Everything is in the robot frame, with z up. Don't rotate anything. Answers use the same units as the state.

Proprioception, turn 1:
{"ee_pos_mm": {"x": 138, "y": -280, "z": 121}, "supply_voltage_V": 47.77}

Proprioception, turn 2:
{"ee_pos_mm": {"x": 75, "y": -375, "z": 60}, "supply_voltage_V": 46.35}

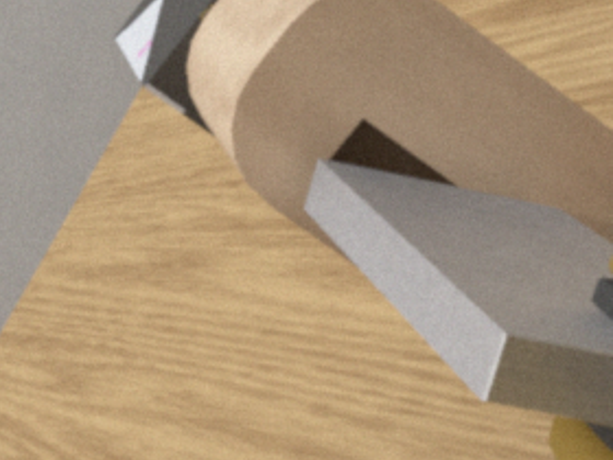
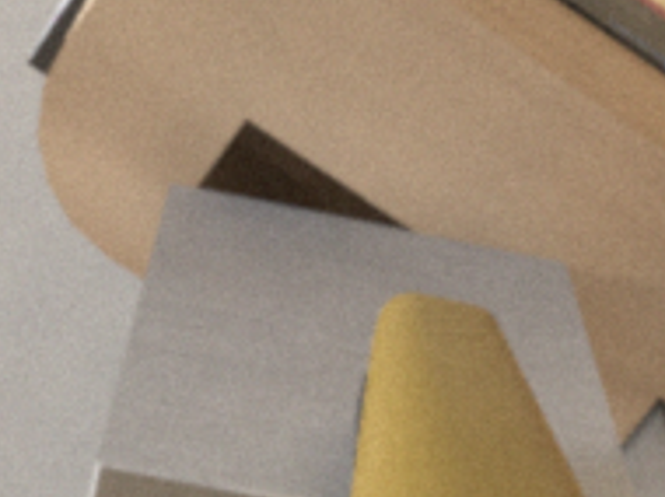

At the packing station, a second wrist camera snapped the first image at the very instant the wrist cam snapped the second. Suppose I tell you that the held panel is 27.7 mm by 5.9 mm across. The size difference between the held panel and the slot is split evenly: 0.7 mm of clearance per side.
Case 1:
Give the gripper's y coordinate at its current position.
-375
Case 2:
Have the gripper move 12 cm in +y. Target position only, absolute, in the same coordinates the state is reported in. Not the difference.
{"x": 75, "y": -255, "z": 60}
